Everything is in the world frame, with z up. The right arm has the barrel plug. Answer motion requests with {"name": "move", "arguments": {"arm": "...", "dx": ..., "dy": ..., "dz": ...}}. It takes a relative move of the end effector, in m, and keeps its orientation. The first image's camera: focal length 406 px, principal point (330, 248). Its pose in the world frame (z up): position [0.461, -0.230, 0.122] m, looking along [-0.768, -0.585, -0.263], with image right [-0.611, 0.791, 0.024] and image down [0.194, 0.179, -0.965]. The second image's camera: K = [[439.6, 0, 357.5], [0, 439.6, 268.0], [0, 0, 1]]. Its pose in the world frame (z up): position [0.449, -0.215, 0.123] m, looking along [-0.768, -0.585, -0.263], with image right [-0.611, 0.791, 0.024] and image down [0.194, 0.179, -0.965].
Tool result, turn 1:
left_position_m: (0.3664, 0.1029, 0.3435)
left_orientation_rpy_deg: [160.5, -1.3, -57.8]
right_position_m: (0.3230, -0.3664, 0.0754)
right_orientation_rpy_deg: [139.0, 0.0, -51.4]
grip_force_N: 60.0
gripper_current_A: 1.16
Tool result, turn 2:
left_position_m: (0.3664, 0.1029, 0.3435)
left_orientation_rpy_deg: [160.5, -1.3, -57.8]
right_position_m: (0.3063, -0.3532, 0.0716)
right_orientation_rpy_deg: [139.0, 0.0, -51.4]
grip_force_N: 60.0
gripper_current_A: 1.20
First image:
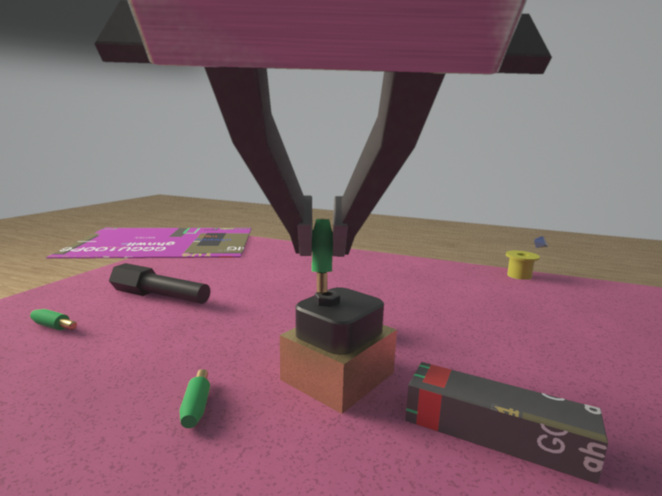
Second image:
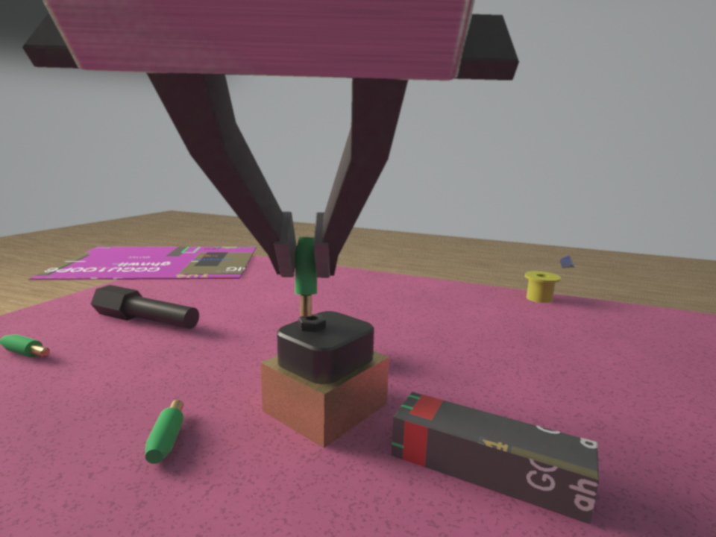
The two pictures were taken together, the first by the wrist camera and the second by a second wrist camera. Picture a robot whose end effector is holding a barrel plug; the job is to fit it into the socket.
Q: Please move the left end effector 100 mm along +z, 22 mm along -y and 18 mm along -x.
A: {"name": "move", "arguments": {"arm": "left", "dx": -0.0180, "dy": -0.0220, "dz": 0.1000}}
